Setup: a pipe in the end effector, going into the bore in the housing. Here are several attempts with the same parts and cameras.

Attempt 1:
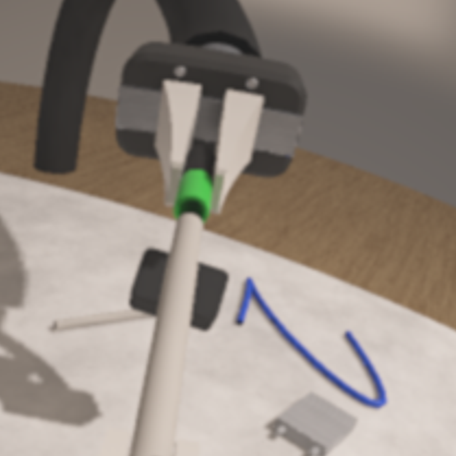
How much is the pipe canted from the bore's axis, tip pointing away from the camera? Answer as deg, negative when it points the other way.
0
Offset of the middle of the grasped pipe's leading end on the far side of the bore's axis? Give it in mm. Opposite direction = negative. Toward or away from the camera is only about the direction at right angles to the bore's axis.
0.0
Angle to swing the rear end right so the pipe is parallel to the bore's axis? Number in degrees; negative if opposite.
0
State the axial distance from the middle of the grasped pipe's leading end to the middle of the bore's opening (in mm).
11.2 mm

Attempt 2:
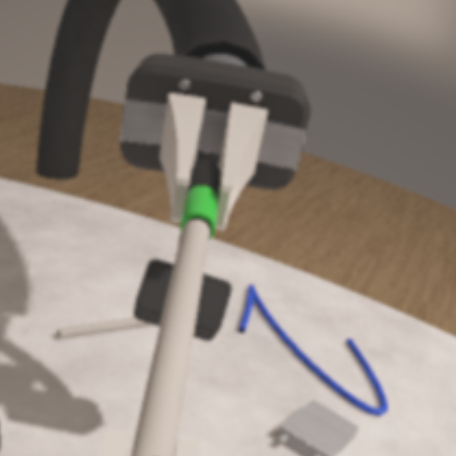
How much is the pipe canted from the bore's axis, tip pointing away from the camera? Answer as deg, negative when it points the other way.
1
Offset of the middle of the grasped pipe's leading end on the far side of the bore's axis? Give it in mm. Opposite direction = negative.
-4.0
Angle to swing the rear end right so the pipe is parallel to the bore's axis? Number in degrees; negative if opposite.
1
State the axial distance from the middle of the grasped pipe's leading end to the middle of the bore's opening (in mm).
10.6 mm

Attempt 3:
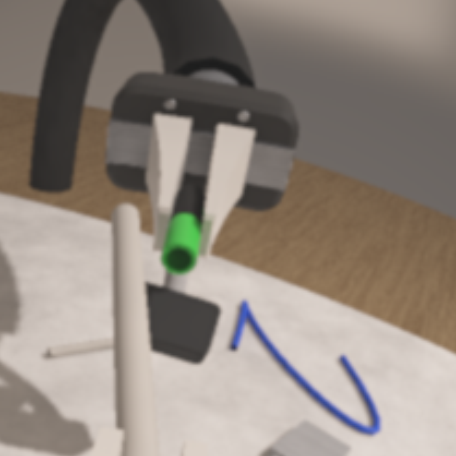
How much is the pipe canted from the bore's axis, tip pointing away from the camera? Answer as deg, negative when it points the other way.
0
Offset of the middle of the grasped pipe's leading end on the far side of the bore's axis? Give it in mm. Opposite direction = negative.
-11.5
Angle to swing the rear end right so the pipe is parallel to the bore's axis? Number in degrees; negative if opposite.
-10
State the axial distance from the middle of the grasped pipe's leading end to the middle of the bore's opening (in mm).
0.9 mm

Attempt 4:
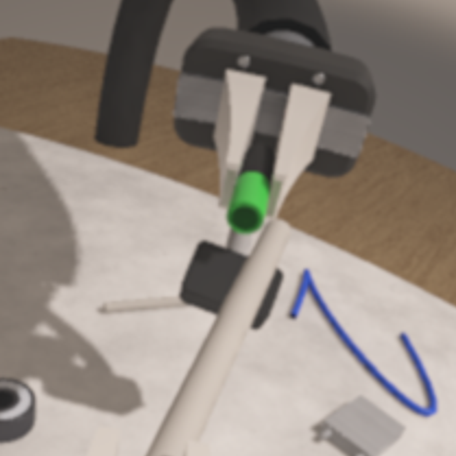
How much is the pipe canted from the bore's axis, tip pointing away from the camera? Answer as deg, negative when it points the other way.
1
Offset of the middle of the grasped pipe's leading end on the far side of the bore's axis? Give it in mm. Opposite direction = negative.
1.4
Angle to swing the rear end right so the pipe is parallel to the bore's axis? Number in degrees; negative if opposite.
8
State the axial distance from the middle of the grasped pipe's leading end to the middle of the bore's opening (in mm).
1.3 mm

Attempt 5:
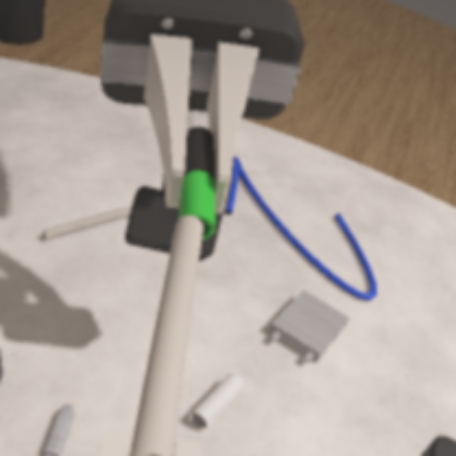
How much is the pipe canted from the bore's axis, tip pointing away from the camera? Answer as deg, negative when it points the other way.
18
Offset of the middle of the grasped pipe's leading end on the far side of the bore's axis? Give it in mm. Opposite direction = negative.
-7.2
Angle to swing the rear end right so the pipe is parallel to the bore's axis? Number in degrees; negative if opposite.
3
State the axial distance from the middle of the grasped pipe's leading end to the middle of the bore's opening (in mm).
7.2 mm

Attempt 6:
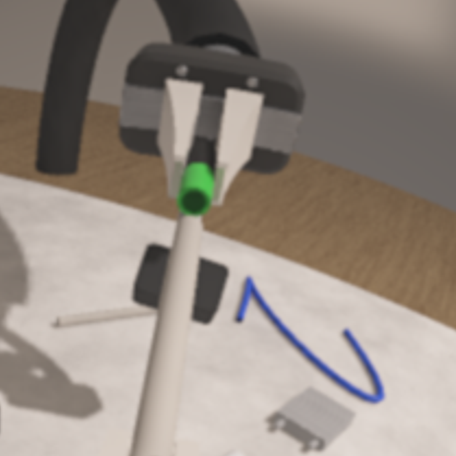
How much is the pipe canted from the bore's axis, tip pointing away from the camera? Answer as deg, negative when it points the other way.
0
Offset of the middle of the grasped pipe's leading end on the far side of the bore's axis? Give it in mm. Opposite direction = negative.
0.0
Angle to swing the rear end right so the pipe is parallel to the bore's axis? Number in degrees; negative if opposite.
0
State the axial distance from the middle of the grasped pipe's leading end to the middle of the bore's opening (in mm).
21.5 mm

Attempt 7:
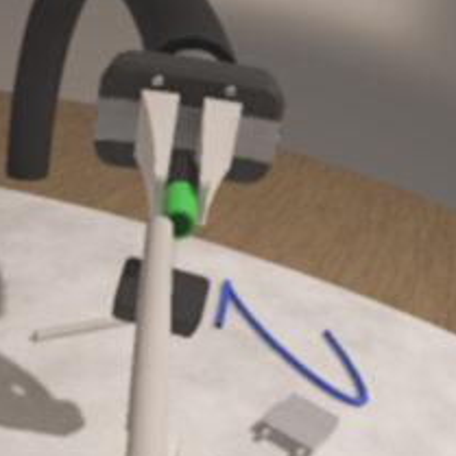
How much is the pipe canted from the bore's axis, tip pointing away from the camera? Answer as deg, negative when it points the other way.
1
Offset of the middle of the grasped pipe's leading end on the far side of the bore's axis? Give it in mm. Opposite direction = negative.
-2.8
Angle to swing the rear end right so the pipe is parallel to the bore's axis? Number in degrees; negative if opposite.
-2
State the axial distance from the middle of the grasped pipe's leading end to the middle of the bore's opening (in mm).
9.4 mm

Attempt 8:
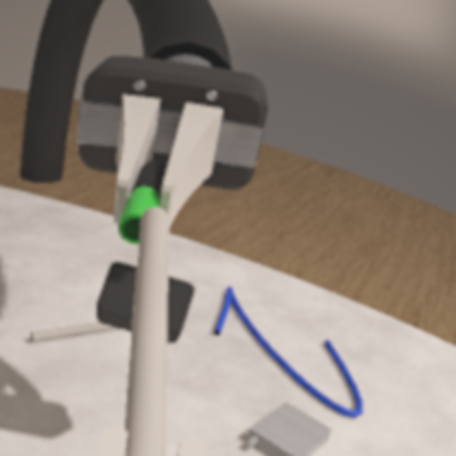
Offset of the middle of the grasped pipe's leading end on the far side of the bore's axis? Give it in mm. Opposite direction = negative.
-9.5
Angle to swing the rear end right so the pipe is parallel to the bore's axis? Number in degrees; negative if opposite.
-6
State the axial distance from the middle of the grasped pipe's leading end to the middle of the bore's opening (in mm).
7.2 mm
